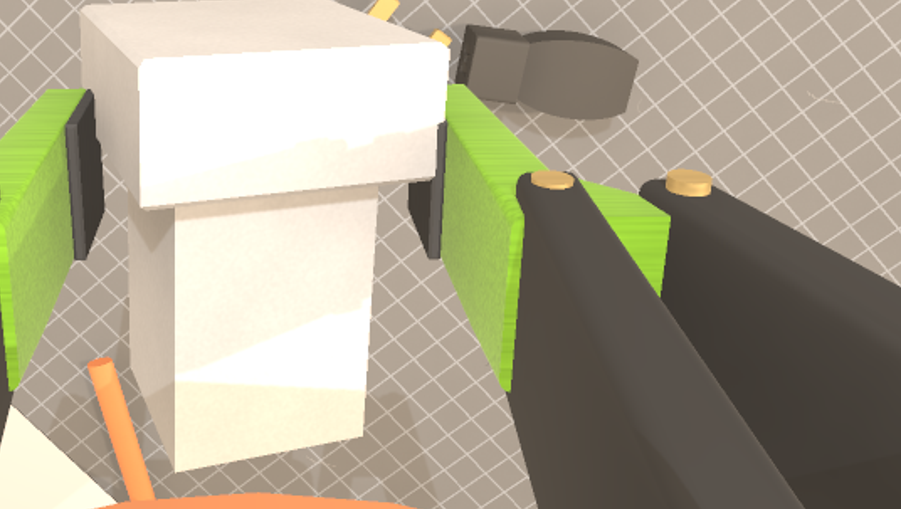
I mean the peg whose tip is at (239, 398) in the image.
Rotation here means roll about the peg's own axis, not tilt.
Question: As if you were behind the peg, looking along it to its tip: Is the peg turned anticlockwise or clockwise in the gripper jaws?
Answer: anticlockwise
